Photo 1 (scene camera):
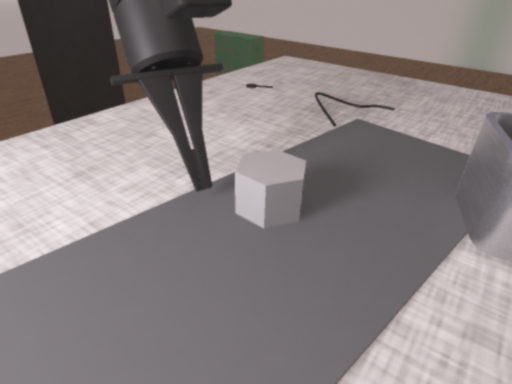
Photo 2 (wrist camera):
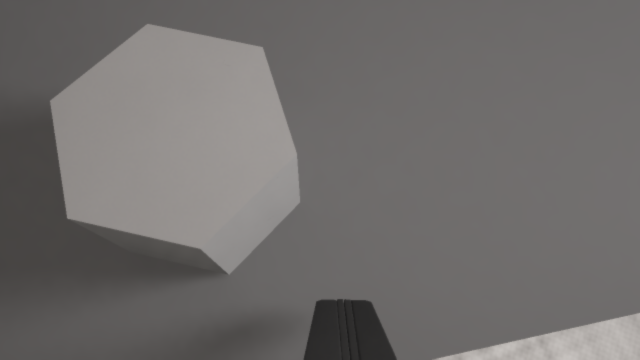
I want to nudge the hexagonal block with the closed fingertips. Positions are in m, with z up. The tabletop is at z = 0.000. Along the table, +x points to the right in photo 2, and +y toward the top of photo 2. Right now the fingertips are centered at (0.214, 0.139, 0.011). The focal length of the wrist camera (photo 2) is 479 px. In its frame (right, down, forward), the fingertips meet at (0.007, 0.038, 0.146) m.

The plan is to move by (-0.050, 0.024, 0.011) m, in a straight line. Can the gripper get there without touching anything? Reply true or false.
false

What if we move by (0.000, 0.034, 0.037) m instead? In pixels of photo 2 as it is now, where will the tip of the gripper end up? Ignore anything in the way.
(350, 157)

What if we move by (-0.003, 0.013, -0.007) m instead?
(333, 265)

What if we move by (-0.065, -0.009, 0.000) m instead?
(125, 336)
